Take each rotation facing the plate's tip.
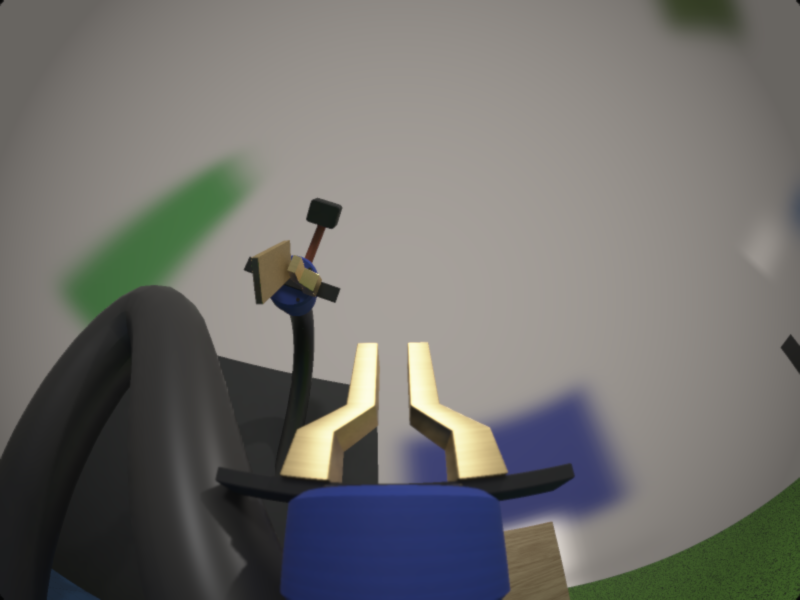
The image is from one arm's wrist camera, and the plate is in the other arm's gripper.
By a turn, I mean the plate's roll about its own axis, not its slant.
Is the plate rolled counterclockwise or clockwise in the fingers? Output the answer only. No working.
counterclockwise
